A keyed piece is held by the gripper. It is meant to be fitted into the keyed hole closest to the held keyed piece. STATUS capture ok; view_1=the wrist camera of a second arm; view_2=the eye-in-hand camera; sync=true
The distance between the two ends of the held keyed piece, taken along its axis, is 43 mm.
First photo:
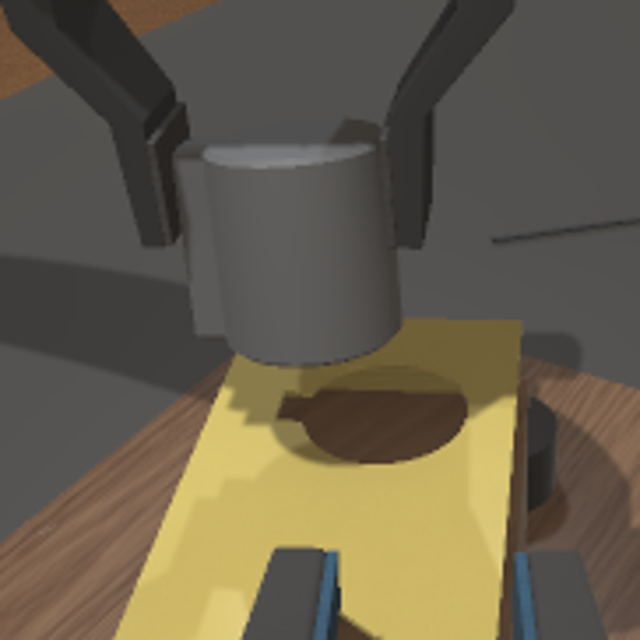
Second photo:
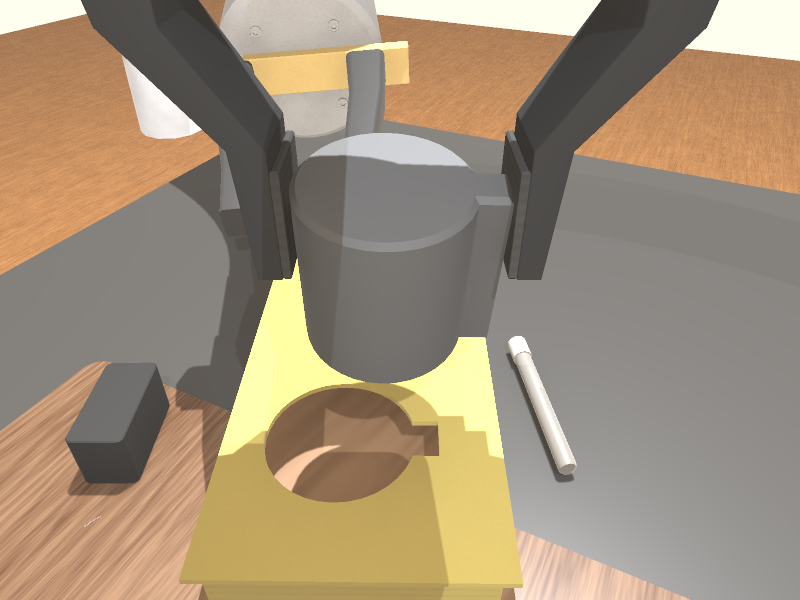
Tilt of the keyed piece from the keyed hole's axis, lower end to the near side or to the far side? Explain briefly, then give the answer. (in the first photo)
If it were straight, the keyed piece would be seen about 56° from end-on
It's seen about 67° from end-on
Its tail end leans 67 - 56 = 11° to the far side, so its lower end points to the near side
Final answer: Near side

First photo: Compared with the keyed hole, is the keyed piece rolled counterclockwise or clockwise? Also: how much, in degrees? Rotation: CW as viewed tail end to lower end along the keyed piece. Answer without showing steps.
1 degree counterclockwise

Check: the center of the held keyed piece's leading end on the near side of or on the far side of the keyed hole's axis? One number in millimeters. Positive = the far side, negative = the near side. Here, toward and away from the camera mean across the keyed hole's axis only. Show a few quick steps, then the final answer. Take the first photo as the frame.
The first photo: lower end at (314, 331), keyed hole at (385, 409)
The second photo: lower end at (383, 323), keyed hole at (340, 437)
Let g be the gap along the axis, d the offset away from the first photo's camera, and s the offset to the right in the first photo
s ≈ -13.9 mm
In the first photo it looks 17.9 mm out along the axis: 0.79 g + 0.62 d + 0.02 s = 17.9
In the second photo it looks 26.5 mm out along the axis: 0.65 g - 0.76 d - 0.06 s = 26.5
Solving: g = 29.6 mm, d = -8.4 mm
Final answer: -8.4

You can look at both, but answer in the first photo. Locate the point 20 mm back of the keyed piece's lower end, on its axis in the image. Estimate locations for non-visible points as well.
(305, 243)

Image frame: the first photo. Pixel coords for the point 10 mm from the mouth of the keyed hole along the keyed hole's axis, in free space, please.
(381, 375)

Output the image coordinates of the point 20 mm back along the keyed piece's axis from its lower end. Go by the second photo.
(384, 265)

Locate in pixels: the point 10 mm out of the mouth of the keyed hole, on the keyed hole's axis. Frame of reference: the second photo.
(338, 411)

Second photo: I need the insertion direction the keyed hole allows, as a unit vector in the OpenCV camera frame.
[0.00, 0.80, 0.60]

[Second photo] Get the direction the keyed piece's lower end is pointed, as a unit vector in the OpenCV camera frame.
[-0.03, 0.68, 0.73]

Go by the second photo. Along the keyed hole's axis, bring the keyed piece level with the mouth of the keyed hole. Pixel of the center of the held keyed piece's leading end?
(385, 406)

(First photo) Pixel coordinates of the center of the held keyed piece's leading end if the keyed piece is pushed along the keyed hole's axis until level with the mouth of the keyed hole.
(328, 437)
